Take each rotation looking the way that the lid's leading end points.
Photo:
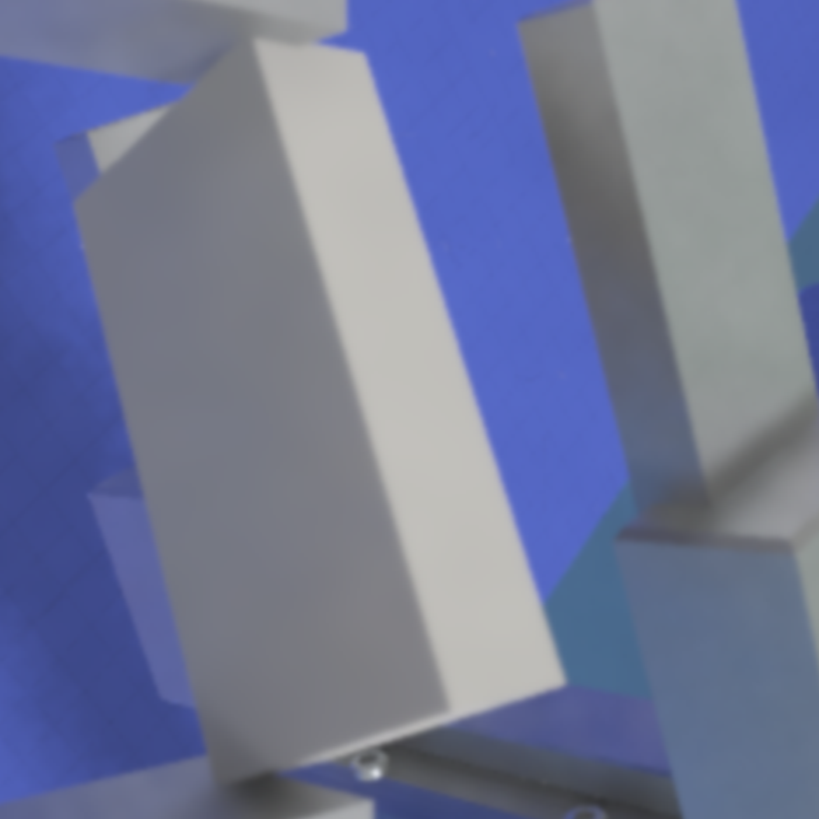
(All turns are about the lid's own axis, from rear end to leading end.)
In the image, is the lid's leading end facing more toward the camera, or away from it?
Away
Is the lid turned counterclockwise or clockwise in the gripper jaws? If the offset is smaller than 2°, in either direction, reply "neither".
Counterclockwise
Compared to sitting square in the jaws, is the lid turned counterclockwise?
Yes
